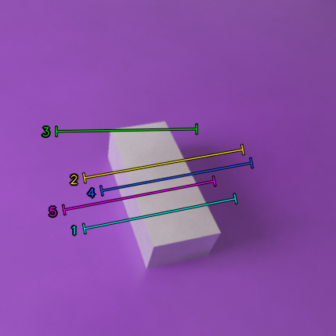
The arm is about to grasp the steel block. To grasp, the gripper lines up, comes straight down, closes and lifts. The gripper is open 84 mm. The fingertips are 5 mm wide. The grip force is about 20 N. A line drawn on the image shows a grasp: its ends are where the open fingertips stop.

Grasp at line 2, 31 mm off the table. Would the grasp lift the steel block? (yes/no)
no
